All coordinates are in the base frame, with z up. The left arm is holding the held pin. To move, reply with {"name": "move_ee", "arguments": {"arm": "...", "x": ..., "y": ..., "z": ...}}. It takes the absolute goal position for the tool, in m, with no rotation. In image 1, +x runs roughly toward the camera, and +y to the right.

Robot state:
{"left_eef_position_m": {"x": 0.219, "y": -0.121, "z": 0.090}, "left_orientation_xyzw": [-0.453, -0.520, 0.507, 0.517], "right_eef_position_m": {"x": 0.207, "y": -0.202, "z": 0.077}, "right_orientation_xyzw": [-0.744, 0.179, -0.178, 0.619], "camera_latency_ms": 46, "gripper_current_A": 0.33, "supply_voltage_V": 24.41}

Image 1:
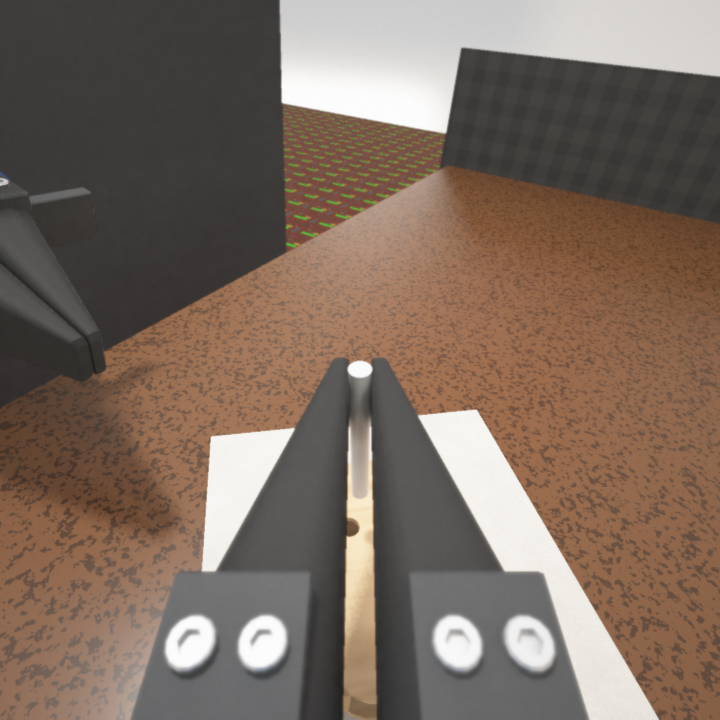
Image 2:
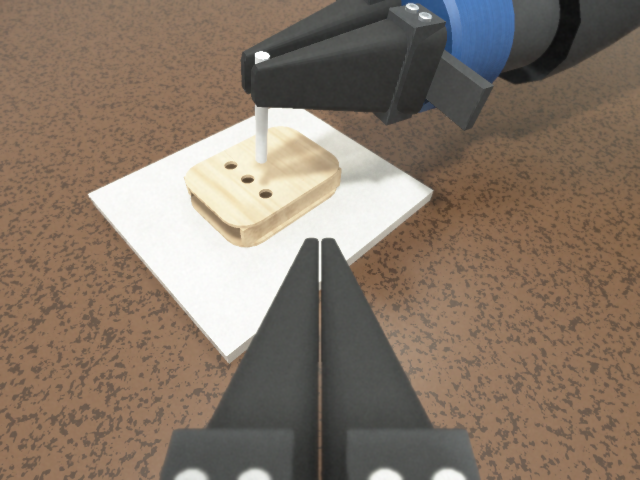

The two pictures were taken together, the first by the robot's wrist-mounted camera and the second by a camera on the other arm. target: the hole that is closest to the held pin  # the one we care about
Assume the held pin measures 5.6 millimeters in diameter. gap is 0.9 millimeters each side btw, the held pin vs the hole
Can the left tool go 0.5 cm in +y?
{"name": "move_ee", "arguments": {"arm": "left", "x": 0.219, "y": -0.116, "z": 0.090}}
